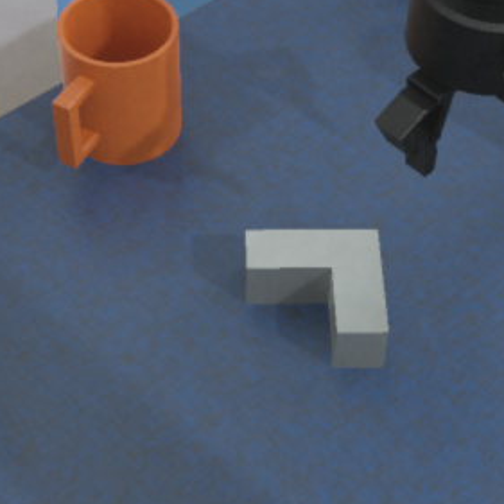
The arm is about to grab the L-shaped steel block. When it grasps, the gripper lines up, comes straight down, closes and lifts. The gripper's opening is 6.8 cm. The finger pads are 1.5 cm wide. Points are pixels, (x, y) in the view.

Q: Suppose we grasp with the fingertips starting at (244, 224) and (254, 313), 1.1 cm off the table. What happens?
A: It swings in the fingers, since they grip too far from its center of mass.
